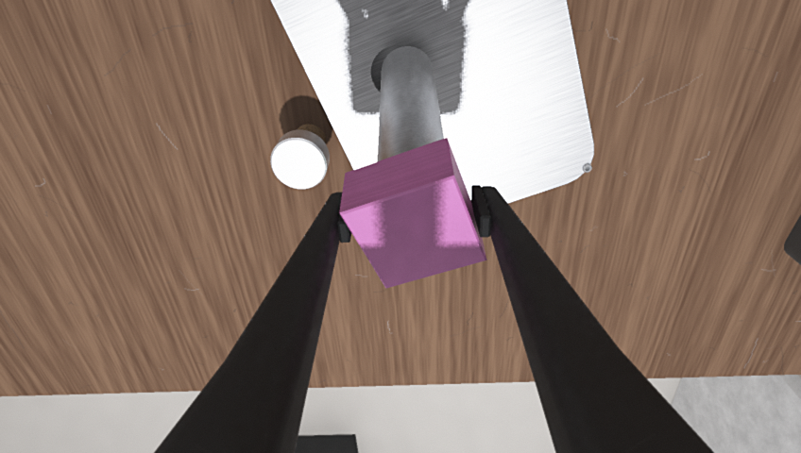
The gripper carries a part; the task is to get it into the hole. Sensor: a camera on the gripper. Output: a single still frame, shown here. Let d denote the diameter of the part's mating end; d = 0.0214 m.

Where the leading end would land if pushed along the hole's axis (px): (406, 66)
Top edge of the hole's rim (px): (396, 45)
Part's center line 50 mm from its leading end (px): (410, 131)

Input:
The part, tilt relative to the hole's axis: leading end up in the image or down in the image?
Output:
Up

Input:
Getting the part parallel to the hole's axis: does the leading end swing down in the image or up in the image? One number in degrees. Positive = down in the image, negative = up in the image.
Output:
8
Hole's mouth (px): (397, 72)

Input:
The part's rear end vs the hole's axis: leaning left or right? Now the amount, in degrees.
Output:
Right, 1 degree
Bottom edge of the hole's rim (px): (397, 98)

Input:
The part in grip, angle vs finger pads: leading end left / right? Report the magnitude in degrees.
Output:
0 degrees

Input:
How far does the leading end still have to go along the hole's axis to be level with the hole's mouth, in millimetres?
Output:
Unclear when looking along the axis: roughly 5 to 28 mm. A side view would settle it.

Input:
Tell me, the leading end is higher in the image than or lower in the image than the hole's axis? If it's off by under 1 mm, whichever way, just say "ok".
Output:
Higher

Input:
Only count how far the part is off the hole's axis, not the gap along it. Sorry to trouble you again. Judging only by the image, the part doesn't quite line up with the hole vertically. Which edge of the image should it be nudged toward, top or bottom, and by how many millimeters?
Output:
Bottom, 3 mm
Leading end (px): (407, 72)
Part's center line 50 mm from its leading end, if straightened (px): (408, 110)
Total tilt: 8 degrees
